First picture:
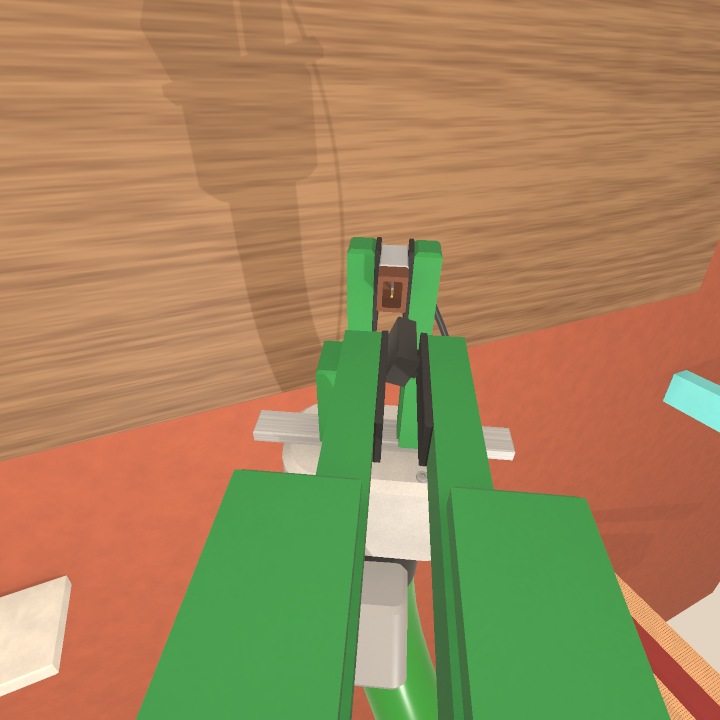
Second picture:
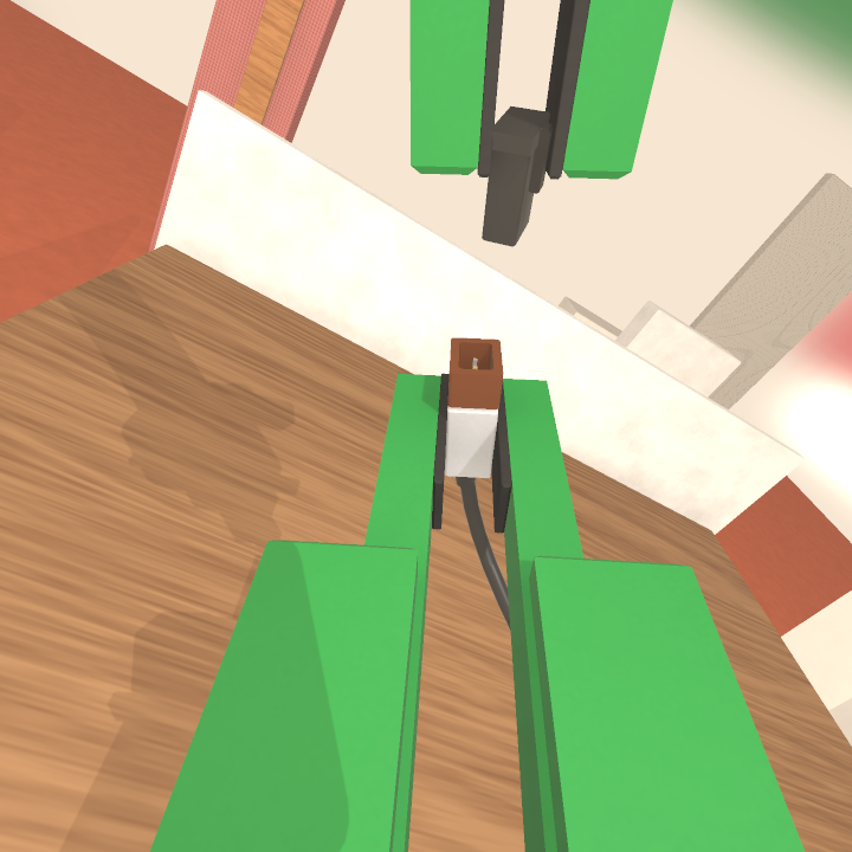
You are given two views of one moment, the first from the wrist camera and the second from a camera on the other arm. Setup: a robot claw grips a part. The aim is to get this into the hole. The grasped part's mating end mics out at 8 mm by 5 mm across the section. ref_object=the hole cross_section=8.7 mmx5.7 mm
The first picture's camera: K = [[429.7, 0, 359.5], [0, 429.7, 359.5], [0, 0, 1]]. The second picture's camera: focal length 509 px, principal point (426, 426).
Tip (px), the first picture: (401, 329)
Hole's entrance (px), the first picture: (392, 295)
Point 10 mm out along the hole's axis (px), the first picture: (391, 312)
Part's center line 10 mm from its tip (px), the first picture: (401, 358)
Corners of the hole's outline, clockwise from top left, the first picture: (383, 281), (402, 282), (400, 308), (381, 307)
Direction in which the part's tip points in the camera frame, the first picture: [0.07, -0.74, 0.67]
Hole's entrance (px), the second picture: (475, 355)
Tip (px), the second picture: (505, 231)
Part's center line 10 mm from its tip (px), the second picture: (516, 159)
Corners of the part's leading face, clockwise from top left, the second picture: (497, 215), (529, 222), (514, 248), (480, 240)
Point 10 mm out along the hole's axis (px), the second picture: (480, 300)
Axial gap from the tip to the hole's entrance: 20.1 mm
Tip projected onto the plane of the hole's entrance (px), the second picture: (492, 351)
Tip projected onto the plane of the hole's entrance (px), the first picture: (402, 290)
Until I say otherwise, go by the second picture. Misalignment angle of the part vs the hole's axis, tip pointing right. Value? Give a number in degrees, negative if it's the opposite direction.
-2
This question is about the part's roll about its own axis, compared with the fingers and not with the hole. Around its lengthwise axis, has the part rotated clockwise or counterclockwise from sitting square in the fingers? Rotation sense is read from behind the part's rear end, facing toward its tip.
Clockwise
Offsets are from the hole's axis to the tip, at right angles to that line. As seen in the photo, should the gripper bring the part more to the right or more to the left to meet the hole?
It should bring it more to the left.
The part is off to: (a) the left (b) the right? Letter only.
b
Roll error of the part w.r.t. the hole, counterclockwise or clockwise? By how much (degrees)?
Clockwise, 18 degrees
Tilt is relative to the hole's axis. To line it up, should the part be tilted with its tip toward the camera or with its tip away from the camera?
Tilt it 10° with its tip toward the camera.
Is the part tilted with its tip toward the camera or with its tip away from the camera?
It's tilted 10° with its tip away from the camera.
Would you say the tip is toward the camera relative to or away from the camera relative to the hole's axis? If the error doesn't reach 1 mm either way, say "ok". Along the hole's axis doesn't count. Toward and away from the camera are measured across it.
Away
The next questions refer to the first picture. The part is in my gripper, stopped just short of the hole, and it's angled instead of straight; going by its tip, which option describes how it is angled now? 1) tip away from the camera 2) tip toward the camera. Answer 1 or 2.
2
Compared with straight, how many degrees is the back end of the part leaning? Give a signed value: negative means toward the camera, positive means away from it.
+10°
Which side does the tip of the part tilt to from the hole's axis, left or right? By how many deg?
Left, 1 degree
